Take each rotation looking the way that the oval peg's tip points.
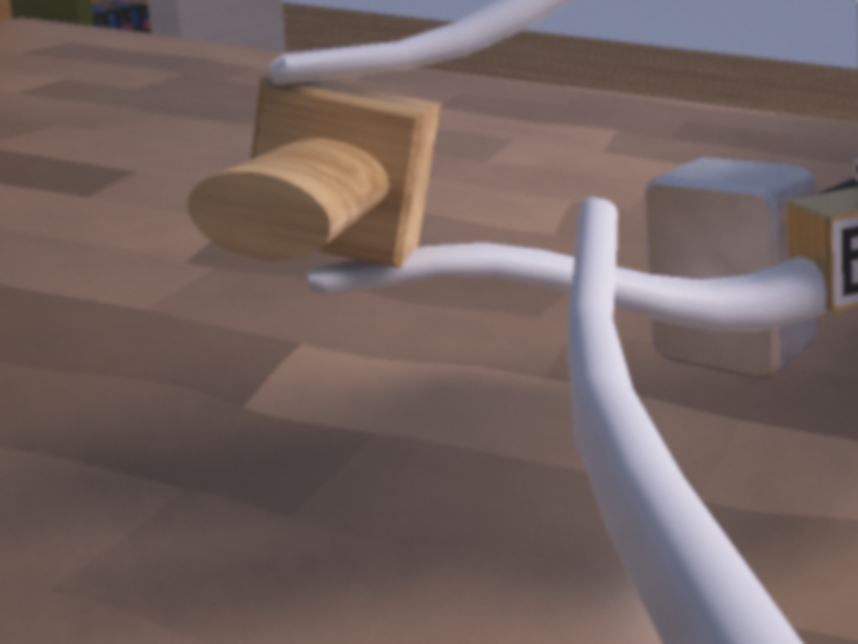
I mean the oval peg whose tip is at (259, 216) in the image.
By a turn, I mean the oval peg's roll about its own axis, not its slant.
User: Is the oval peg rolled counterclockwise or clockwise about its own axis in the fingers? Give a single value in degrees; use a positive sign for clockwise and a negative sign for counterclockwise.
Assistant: -16
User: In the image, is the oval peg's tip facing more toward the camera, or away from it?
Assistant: toward
